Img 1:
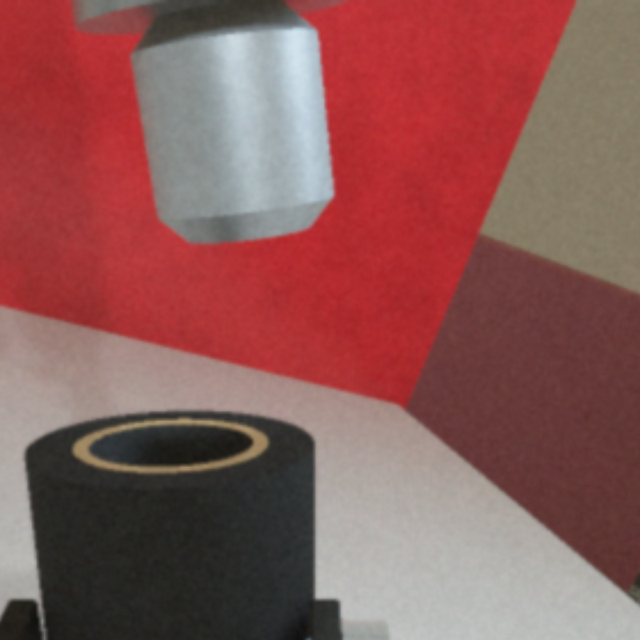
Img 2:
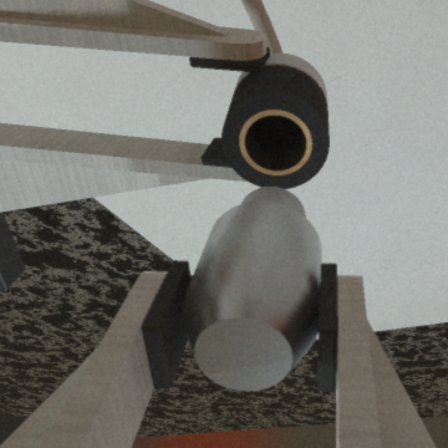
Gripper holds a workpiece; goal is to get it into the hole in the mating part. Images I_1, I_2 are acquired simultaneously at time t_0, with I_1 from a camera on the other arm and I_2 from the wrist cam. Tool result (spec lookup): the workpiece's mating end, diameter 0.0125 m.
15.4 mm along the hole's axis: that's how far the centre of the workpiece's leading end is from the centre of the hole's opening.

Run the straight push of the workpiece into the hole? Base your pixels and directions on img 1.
No. Swing the workpiece's tail end 7° right, pivoting on its leading end. Shift the workpiece 6.4 mm left. Then slide it straight in.
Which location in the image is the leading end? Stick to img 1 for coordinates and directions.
[249, 233]
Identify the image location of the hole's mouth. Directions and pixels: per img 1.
[171, 444]
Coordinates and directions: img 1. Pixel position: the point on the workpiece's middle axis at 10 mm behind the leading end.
[228, 79]
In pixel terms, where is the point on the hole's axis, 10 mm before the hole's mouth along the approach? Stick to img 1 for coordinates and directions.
[164, 311]
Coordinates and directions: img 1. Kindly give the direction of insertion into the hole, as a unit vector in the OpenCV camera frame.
[0.01, 0.93, 0.37]
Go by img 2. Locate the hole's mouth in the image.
[275, 143]
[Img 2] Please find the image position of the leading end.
[273, 212]
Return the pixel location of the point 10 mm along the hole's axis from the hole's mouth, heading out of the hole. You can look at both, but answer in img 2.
[272, 168]
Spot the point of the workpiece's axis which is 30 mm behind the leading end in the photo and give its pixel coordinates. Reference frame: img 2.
[252, 313]
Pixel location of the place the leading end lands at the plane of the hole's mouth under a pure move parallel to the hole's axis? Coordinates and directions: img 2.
[277, 171]
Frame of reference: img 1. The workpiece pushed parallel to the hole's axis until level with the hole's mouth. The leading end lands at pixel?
[254, 442]
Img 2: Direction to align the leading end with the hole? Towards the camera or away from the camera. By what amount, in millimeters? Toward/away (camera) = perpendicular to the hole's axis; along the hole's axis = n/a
towards, 6.3 mm
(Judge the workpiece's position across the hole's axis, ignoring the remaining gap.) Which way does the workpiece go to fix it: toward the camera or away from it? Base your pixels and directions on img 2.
Toward the camera, 6.3 mm.
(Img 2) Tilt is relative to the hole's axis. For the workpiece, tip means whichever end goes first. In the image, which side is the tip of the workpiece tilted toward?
Right
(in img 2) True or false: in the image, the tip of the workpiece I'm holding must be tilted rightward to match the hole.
False
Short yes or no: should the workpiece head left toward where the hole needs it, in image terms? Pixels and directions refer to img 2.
Yes
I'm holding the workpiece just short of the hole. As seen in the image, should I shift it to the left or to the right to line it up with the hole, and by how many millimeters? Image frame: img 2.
To the left, 1.1 mm
